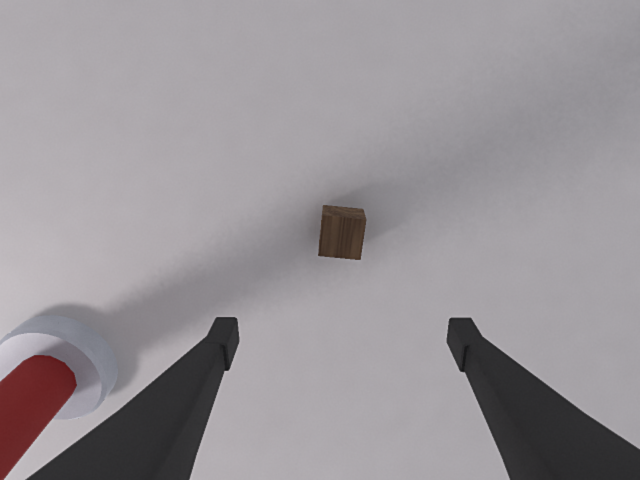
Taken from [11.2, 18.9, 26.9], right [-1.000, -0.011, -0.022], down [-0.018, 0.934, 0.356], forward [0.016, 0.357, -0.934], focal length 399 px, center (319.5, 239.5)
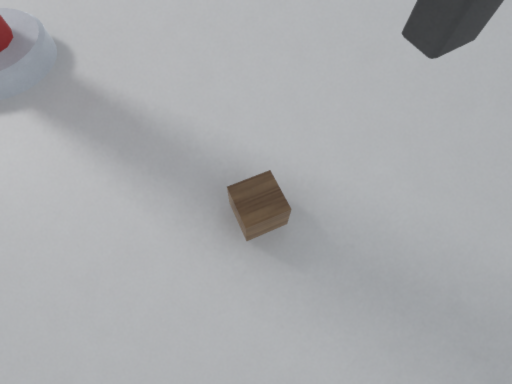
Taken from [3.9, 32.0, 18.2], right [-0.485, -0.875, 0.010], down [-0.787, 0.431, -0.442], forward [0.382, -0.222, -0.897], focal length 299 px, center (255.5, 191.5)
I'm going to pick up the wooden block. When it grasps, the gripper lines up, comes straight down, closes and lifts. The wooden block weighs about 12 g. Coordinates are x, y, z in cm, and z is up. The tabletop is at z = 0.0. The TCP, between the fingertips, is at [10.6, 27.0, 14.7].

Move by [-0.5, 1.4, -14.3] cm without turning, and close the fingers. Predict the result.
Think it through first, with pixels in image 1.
Open fingertips: [290, 232] and [396, 231]
Their height above the table: 0.5 cm
Way in: clear.
The fingers overlap it by 2.0 cm from their tips.
Width at the pads: 2.8 cm
Once gripped, the pads press on it about 5° from head-on.
Weight: about 12 g
Center of mass: [341, 231], 0.3 cm horizontally from the middle of where it's gripped
The pads can hold that.
Answer: It's held firmly, and lifts cleanly.
